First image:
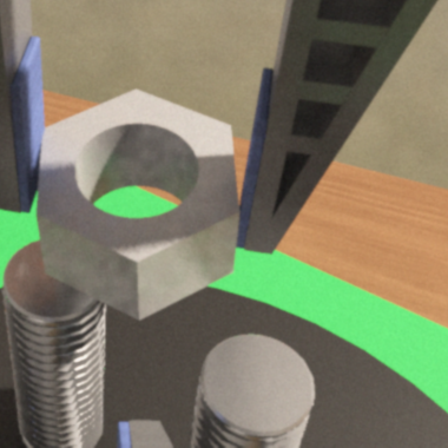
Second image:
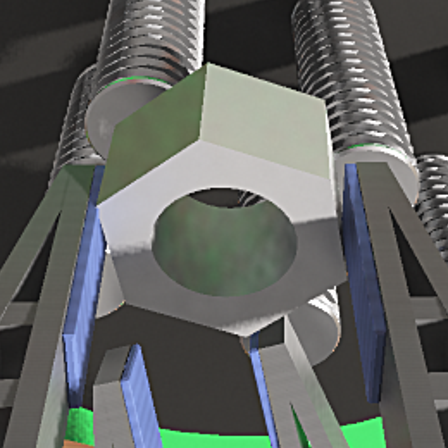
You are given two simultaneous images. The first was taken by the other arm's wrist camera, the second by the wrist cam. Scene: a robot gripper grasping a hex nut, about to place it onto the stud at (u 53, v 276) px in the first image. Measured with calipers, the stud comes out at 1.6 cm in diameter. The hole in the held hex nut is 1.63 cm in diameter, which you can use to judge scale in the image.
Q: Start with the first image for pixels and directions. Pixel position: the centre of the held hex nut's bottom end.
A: (138, 230)
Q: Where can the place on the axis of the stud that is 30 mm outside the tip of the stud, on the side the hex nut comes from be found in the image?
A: (46, 136)
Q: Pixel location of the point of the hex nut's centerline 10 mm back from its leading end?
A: (137, 185)
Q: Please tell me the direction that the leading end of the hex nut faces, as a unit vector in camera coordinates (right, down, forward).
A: [0.06, 0.68, 0.73]
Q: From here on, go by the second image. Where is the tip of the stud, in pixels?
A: (141, 128)
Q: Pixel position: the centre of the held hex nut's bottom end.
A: (229, 158)
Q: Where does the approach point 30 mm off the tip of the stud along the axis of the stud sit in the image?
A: (116, 309)
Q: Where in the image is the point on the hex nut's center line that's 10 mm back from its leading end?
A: (225, 219)
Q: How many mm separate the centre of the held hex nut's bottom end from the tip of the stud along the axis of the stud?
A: 10.1 mm
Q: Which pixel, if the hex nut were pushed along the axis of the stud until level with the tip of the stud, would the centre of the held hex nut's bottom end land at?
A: (229, 108)
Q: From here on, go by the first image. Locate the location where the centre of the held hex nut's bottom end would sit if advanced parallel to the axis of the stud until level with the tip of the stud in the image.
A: (136, 272)
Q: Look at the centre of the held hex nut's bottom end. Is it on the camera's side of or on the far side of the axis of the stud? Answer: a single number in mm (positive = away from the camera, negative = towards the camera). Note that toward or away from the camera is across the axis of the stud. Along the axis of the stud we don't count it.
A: 0.7
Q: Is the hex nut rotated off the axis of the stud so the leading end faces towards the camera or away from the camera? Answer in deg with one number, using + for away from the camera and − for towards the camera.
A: 1.7
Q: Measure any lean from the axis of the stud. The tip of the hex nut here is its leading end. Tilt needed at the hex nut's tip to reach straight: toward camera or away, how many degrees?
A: Toward, 1.7°
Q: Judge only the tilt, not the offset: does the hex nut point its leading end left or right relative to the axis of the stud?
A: Right
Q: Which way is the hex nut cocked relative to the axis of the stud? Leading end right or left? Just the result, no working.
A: Right
